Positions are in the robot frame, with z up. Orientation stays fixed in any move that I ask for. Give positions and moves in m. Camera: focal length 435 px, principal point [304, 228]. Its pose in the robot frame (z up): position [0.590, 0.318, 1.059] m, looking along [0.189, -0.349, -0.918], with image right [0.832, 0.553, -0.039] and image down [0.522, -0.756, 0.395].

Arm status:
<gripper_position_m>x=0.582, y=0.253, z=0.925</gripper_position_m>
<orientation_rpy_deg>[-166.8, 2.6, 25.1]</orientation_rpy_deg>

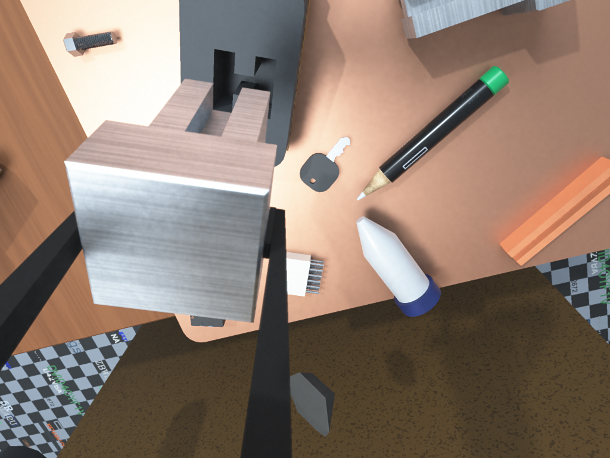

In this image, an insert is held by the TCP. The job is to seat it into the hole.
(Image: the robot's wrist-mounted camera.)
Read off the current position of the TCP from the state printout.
x=0.582, y=0.253, z=0.925

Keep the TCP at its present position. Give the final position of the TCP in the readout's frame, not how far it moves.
x=0.582, y=0.253, z=0.925
